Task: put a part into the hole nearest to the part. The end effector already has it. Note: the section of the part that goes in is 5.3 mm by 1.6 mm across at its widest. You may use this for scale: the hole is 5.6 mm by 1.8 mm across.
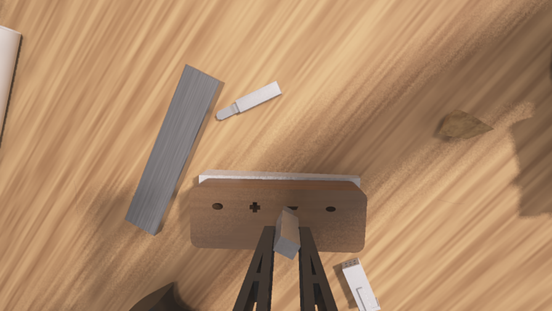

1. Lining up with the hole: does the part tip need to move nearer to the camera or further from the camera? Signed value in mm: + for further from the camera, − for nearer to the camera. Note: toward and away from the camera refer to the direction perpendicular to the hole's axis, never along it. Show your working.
Leading end at (287, 208), hole at (292, 208)
Gap along the axis ≈ 0.2 mm
Pushed straight in, it lands at (287, 208)
Its miss has a component of 0.2 px nearer to the camera
Scale that way ≈ 2.01 px/mm
Offset = 0.2 / 2.01 = 0.1 mm
Answer: 0.1
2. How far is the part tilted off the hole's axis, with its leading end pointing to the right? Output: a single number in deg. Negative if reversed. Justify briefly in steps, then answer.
Leading end at (287, 208)
30 mm back along its center line: (287, 235)
If it were straight, that would be at (287, 235)
The difference has a component of 0.2 px to the left
At about 2.7 px/mm, that's 0.2 / 2.7 = 0.1 mm
Its back end leans asin(0.1 / 30) = 0° that way
Answer: 0
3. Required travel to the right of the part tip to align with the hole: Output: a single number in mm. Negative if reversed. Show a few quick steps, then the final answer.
Leading end at (287, 208), hole at (292, 208)
Gap along the axis ≈ 0.2 mm
Pushed straight in, it lands at (287, 208)
Its miss has a component of 5.0 px to the left
Scale that way ≈ 2.09 px/mm
Offset = 5.0 / 2.09 = 2.4 mm
Answer: 2.4
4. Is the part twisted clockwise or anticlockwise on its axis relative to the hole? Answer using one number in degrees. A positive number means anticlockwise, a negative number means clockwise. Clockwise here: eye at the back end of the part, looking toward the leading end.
-27
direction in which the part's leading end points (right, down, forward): [0.05, -0.14, 0.99]
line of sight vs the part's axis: 19°
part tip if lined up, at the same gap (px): (292, 208)
